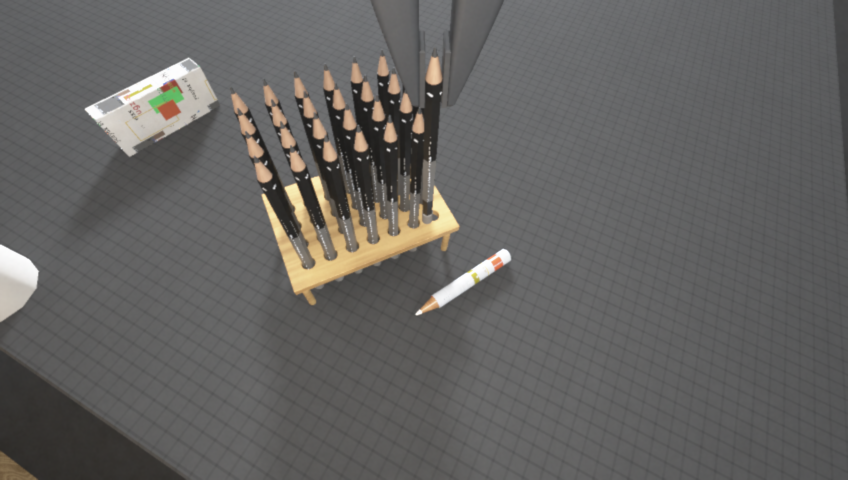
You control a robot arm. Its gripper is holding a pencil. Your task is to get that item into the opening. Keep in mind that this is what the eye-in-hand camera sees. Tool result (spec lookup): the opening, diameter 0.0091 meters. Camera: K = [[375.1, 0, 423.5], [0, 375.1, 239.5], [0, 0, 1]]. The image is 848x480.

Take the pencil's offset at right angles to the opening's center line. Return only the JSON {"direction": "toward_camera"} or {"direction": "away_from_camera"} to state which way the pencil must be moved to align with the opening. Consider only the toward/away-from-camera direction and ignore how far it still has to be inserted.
{"direction": "away_from_camera"}
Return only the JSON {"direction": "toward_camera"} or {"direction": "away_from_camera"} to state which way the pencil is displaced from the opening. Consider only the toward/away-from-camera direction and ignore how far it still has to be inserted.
{"direction": "toward_camera"}
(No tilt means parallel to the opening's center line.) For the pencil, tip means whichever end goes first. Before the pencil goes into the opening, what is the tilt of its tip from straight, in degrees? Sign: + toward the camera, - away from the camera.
-8.2°
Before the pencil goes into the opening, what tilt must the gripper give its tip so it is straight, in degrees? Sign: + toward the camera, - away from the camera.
+8.2°
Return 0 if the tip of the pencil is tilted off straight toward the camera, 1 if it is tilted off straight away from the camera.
1
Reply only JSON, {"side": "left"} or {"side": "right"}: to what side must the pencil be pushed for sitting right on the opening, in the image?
{"side": "right"}
